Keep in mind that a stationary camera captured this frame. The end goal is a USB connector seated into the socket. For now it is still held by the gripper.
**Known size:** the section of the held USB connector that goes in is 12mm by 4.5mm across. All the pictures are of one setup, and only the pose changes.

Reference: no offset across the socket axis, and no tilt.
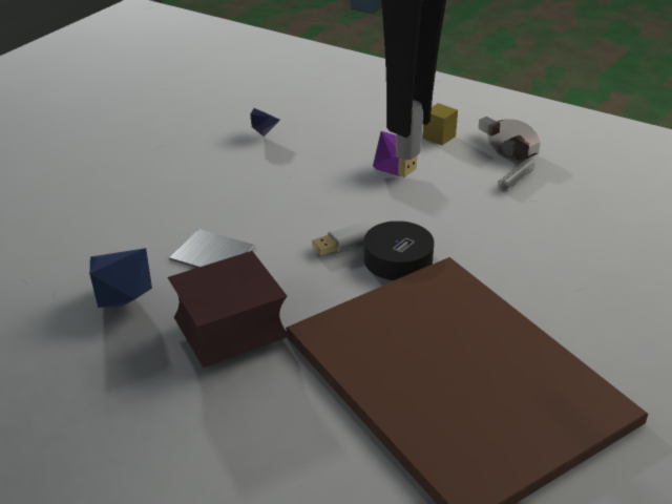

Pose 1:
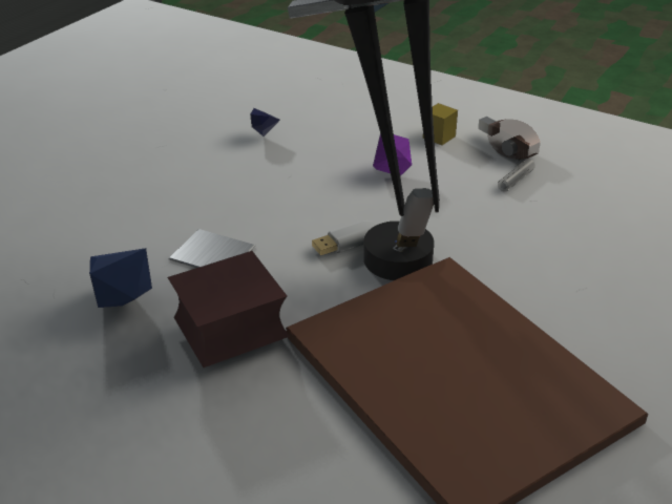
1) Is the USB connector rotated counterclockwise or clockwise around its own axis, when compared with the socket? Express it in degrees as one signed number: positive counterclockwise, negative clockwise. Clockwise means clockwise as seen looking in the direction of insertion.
-37

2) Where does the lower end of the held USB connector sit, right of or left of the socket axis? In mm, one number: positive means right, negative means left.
1

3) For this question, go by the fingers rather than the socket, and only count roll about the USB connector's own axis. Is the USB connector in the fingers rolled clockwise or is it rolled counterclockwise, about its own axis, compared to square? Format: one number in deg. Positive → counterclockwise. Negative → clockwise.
17

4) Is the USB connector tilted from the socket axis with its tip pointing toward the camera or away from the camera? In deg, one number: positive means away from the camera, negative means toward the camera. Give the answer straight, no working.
8

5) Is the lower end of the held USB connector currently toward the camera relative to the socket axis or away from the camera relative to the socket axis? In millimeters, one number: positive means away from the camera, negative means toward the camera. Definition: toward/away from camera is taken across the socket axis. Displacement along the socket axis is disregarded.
-1

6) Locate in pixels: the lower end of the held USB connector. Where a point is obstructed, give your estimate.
[406, 244]

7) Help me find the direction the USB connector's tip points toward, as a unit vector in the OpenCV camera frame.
[-0.17, 0.68, 0.71]

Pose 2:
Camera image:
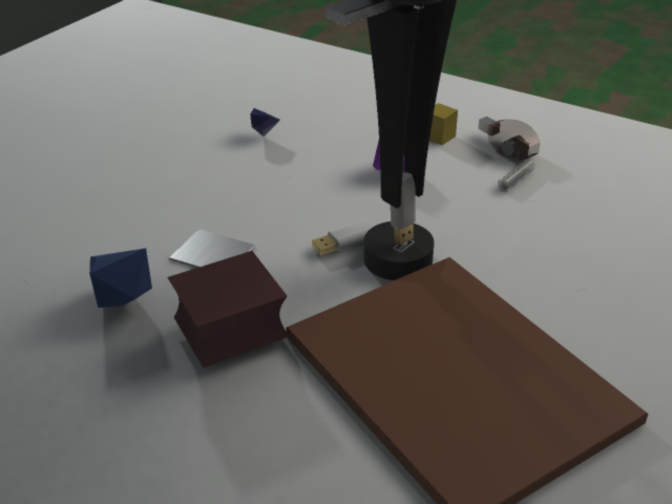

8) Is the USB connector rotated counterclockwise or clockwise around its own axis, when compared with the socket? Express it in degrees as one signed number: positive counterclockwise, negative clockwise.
-9

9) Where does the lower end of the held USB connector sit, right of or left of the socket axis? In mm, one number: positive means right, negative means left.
0

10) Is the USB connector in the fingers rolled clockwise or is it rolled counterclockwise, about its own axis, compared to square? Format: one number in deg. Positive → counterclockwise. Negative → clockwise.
0

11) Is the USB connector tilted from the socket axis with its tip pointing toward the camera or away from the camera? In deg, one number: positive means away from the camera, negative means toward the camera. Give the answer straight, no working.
-7

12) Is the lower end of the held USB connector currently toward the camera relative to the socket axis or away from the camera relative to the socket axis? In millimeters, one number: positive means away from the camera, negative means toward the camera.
0

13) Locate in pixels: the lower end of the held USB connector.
[404, 240]

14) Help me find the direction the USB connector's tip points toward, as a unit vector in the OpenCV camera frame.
[0.07, 0.87, 0.50]

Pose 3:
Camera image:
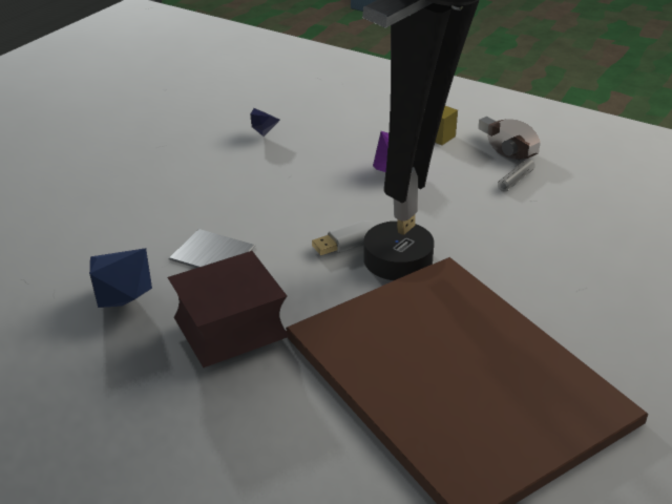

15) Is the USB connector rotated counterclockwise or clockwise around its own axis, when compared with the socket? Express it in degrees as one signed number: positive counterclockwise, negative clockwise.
-1

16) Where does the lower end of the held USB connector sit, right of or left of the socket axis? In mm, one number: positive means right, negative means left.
1

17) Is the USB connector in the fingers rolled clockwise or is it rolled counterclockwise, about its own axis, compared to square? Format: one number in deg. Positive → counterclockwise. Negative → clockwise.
-2

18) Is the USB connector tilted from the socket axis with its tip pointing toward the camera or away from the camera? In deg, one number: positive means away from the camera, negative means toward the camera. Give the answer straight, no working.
5

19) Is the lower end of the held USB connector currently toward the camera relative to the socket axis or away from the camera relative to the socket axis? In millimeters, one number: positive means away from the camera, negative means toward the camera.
2

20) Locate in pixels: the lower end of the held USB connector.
[406, 228]

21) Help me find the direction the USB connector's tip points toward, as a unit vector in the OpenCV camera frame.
[0.08, 0.74, 0.66]

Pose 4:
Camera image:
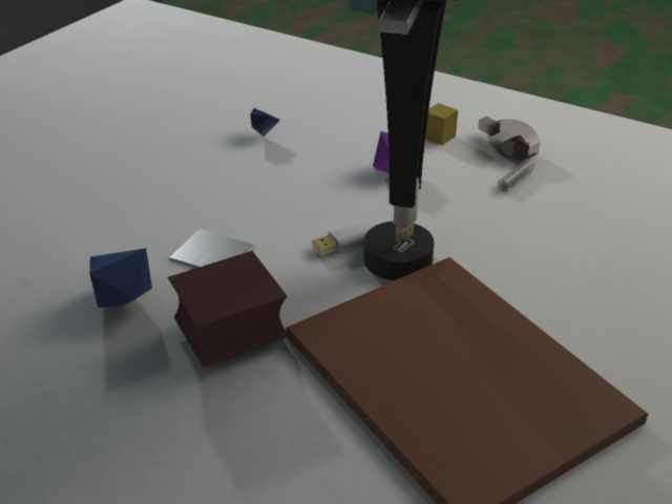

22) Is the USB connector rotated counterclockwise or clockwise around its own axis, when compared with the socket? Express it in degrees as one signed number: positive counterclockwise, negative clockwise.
0

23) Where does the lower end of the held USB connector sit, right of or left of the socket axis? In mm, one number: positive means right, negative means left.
0

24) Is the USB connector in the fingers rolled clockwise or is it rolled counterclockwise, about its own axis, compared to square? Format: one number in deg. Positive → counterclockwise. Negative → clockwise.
-25

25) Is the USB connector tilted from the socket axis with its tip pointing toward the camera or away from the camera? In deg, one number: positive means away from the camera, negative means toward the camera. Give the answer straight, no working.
0

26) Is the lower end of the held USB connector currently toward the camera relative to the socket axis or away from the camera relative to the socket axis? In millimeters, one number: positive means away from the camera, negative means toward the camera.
0

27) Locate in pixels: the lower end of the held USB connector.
[404, 237]

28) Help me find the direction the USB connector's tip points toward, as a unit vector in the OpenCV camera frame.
[0.00, 0.80, 0.60]
